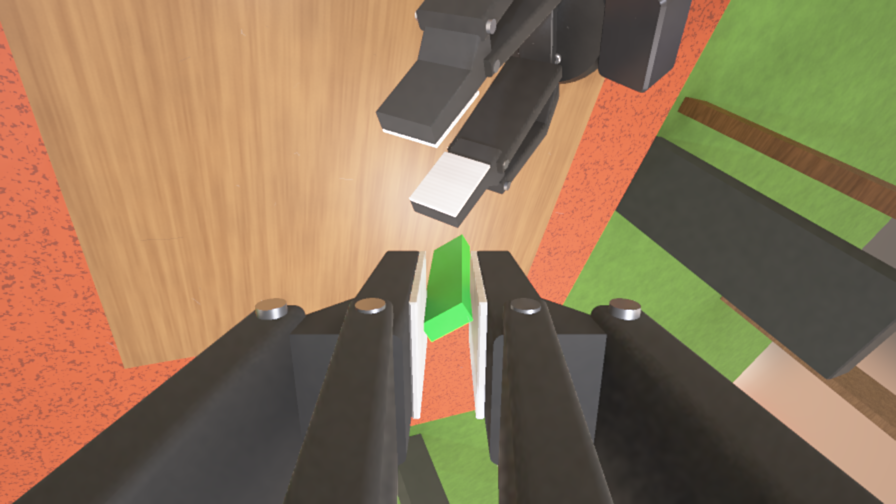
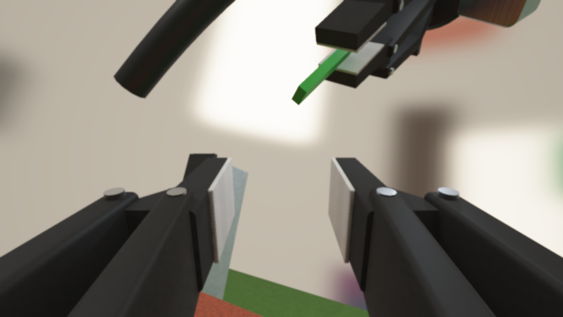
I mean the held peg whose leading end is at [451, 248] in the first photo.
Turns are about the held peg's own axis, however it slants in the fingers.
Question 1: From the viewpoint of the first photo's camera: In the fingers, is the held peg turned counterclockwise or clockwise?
counterclockwise
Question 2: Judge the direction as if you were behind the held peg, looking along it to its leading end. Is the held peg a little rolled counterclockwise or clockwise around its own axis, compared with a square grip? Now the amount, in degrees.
counterclockwise, 32°
